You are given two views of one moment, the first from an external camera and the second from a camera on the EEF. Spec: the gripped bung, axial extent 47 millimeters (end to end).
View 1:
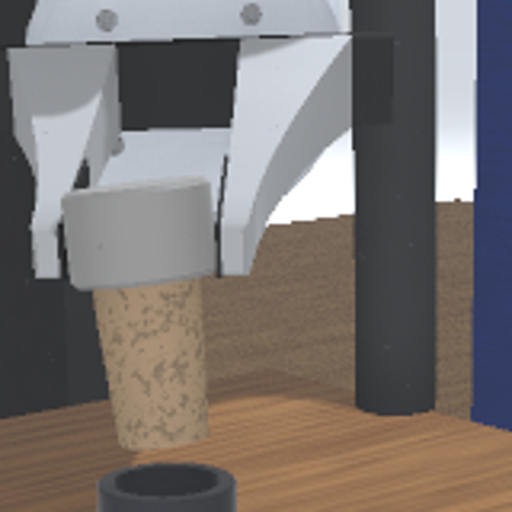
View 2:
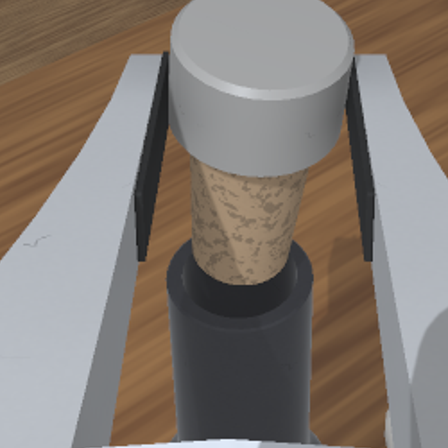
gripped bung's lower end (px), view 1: (164, 439)
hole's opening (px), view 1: (166, 480)
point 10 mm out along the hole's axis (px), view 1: (164, 428)
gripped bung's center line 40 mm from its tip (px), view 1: (138, 221)
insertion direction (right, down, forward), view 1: [0.04, 0.97, 0.25]
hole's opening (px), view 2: (239, 273)
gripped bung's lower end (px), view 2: (240, 247)
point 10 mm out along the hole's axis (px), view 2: (238, 232)
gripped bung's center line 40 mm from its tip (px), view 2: (259, 67)
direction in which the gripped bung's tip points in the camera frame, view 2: [-0.09, 0.78, 0.61]
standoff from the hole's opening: 7.6 mm
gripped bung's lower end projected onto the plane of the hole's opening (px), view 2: (241, 278)
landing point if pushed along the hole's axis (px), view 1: (165, 479)
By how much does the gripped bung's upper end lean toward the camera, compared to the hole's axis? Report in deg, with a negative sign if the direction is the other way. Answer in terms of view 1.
-4
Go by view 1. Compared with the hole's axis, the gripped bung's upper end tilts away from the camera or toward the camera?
away
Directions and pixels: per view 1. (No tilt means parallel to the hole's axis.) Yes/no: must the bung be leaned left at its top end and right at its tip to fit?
no
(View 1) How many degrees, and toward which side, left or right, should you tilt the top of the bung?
5 degrees, right
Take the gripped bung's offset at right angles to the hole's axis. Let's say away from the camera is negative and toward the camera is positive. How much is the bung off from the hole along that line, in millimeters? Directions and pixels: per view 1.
-1.1 mm
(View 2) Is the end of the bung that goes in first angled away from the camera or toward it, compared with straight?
away
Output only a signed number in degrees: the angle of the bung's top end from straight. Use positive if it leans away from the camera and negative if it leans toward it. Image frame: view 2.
-4
